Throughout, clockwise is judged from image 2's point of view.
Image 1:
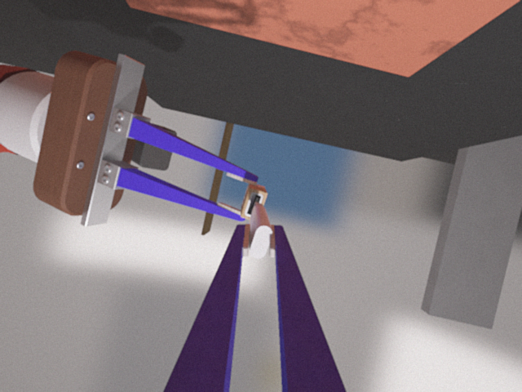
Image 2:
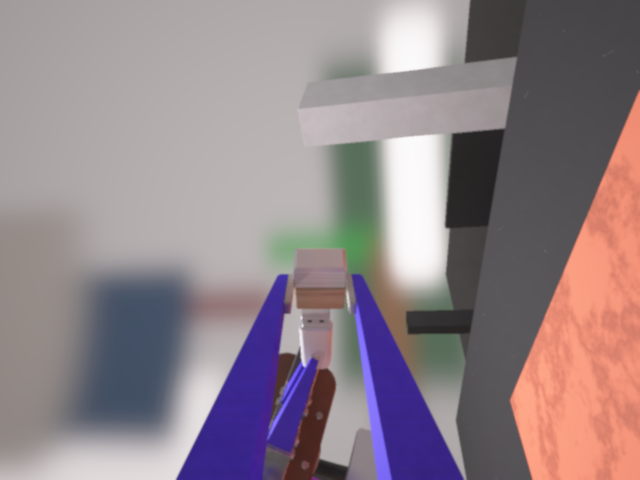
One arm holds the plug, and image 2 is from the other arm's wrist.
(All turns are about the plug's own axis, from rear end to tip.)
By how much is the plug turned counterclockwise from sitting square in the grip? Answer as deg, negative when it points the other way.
16
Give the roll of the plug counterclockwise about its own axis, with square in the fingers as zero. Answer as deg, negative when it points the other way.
16
